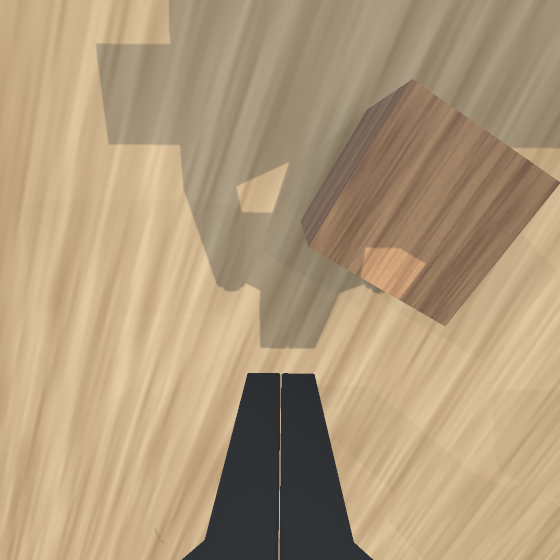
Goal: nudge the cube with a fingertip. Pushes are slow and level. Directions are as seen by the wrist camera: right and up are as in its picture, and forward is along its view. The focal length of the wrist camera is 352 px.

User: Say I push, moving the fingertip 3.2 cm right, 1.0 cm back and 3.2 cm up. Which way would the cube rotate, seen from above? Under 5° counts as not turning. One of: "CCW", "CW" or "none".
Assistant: CCW

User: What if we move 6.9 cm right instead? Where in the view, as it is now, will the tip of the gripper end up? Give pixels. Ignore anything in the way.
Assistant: (546, 399)

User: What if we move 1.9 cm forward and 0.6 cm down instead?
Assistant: (280, 398)
